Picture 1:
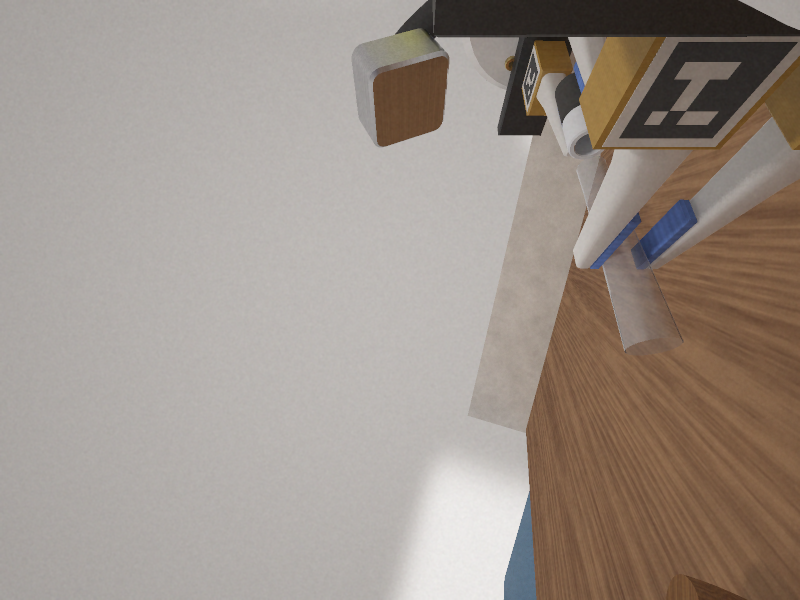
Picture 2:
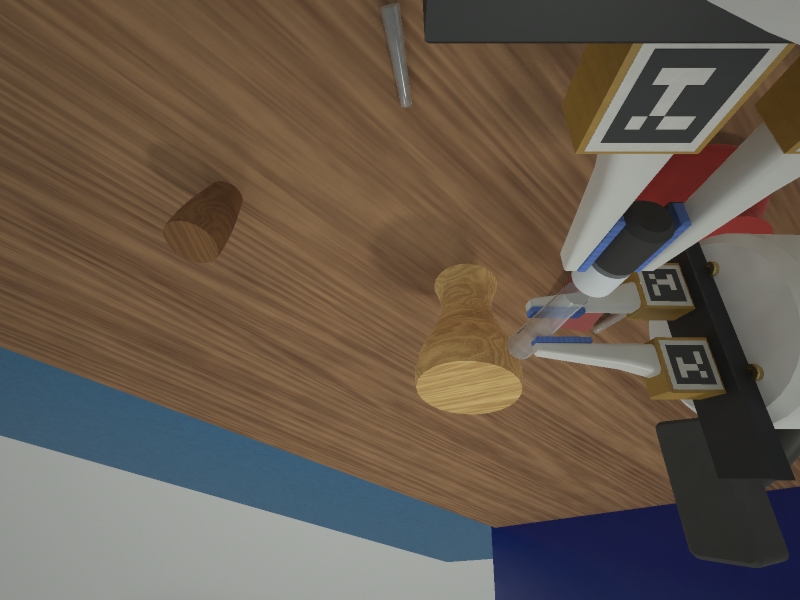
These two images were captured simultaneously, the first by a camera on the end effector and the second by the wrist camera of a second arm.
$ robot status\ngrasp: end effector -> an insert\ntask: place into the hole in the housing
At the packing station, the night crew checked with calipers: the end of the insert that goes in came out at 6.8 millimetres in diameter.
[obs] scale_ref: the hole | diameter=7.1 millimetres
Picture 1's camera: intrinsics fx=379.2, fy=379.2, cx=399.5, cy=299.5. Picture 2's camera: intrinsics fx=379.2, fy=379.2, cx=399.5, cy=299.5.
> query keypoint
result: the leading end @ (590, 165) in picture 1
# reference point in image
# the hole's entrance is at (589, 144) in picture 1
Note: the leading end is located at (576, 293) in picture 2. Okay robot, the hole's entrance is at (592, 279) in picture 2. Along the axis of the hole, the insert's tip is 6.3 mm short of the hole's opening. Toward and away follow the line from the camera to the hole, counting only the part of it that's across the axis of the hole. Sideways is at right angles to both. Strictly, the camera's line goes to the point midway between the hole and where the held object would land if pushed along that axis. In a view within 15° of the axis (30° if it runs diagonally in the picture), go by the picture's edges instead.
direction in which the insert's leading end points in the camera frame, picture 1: [-0.02, -0.89, 0.46]
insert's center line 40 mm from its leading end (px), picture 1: (639, 308)
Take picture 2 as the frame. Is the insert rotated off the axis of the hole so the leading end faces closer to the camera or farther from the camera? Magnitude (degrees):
closer, 2°
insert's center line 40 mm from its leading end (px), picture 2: (527, 339)
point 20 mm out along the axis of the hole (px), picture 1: (606, 204)
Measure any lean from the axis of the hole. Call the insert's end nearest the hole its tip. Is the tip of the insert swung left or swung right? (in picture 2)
It's swung right.
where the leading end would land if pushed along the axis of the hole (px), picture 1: (585, 148)
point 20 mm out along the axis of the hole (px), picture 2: (560, 313)
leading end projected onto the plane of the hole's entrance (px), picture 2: (588, 281)
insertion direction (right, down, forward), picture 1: [0.03, -0.89, 0.46]
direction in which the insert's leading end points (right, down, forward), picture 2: [0.01, -0.40, -0.92]
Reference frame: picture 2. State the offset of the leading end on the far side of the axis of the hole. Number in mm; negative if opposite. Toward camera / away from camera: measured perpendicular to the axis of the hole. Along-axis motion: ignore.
-1.2
